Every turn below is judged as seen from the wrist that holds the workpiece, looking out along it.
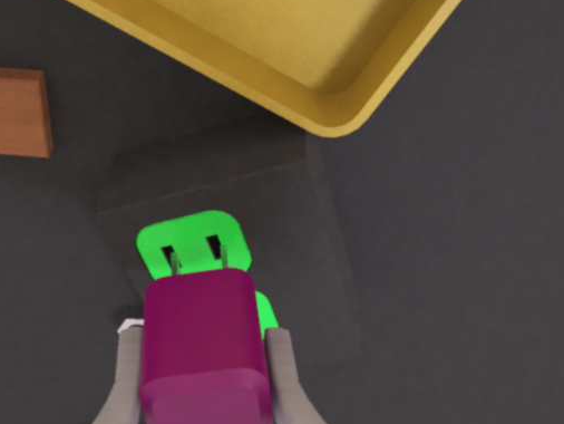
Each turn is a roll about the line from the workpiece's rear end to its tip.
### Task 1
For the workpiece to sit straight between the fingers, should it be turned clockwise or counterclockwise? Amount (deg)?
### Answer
clockwise, 10°
